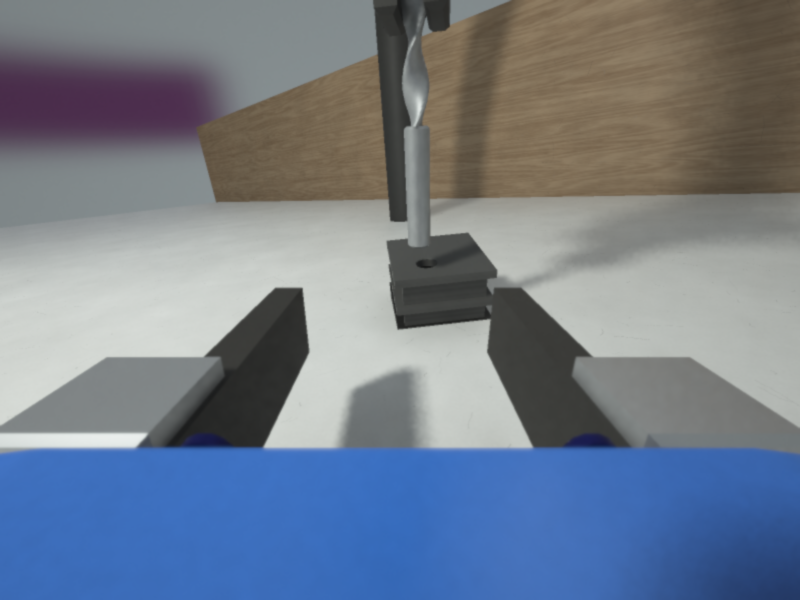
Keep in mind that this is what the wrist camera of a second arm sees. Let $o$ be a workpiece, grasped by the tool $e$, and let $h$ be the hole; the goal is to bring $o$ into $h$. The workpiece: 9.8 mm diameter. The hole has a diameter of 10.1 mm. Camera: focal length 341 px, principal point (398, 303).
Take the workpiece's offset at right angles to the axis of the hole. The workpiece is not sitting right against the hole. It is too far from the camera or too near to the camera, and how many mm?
Too near to the camera, by 5.0 mm.
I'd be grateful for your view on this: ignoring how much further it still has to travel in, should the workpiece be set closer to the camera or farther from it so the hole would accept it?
farther
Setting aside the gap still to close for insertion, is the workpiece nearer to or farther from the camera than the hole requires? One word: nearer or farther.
nearer
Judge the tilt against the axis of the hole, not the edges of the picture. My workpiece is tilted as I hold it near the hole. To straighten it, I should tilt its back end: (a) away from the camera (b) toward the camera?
b
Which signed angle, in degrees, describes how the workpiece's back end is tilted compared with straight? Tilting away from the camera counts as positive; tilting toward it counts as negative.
+5°
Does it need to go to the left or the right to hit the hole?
right
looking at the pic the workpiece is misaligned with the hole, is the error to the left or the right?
to the left
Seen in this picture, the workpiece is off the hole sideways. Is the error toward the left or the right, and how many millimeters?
Toward the left, 3.0 mm
